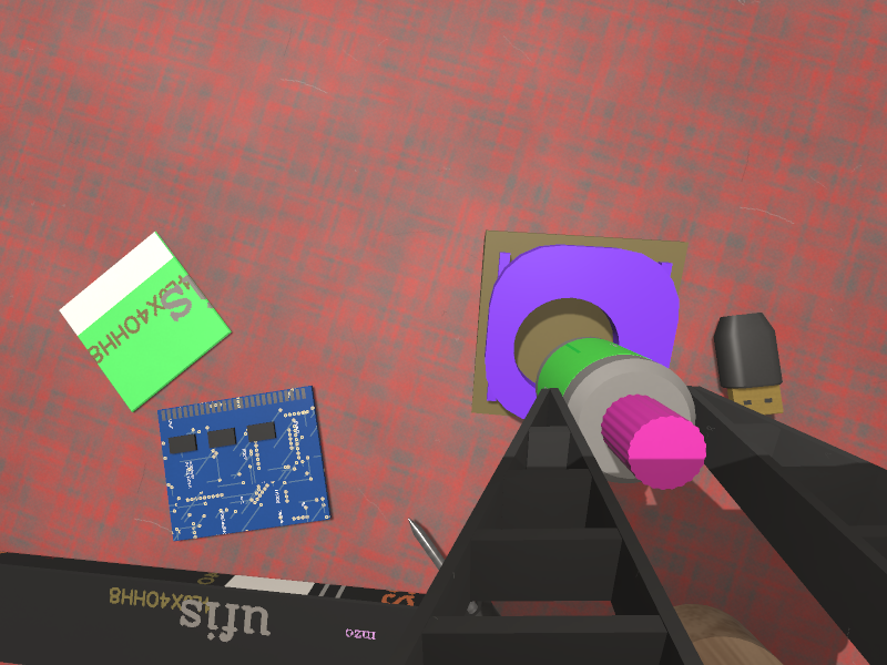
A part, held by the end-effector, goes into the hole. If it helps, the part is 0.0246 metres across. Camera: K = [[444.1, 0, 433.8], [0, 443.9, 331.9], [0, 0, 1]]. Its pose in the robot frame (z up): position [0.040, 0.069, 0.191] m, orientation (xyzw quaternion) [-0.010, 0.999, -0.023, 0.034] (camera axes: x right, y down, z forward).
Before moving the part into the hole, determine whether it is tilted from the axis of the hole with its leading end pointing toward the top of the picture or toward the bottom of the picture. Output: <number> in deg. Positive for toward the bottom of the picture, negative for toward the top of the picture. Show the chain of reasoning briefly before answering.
Leading end at [582, 383]
30 mm back along its center line: [634, 426]
If it were straight, that would be at [620, 441]
The difference has a component of 15.8 px toward the top of the picture
At about 4.95 px/mm, that's 15.8 / 4.95 = 3.2 mm
Its back end leans asin(3.2 / 30) = 6° that way, so its leading end points toward the bottom of the picture
So: 6
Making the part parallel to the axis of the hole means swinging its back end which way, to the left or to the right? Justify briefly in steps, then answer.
Leading end at [582, 383]
30 mm back along its center line: [634, 426]
If it were straight, that would be at [620, 441]
The difference has a component of 12.0 px to the right
At about 5.58 px/mm, that's 12.0 / 5.58 = 2.2 mm
Its back end leans asin(2.2 / 30) = 4° that way, so its leading end points to the left
So: left
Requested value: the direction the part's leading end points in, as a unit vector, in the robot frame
[0.05, -0.19, -0.98]
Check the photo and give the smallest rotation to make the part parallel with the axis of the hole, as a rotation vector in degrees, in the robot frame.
[-6, 4, -1]
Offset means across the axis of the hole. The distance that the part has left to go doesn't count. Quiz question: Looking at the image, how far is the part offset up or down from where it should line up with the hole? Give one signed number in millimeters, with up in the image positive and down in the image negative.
-2.6 mm
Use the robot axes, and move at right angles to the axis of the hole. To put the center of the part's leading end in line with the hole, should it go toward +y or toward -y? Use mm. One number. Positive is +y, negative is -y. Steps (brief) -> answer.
Move to the right ≈ -0.1 mm, along [-1.00, 0.01, 0.02]
Move toward the bottom of the picture ≈ -2.6 mm, along [0.00, 0.95, -0.30]
y: -0.1 × 0.01 + -2.6 × 0.95 = -2.5 mm
So: -2.5
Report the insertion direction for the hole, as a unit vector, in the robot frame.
[-0.02, -0.30, -0.95]
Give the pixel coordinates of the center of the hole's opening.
[565, 348]
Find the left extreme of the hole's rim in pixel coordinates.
[513, 347]
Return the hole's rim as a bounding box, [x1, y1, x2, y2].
[513, 297, 619, 396]
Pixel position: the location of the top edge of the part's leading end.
[584, 343]
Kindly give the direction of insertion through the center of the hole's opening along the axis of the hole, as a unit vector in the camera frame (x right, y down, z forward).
[0.09, -0.25, 0.96]
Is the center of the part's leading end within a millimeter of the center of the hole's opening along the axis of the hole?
no
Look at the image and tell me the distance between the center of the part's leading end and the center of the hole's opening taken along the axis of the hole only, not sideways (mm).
21.8
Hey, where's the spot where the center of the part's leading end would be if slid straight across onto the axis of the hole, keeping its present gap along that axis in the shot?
[583, 373]
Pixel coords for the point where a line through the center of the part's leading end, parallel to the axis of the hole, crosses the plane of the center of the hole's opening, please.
[565, 357]
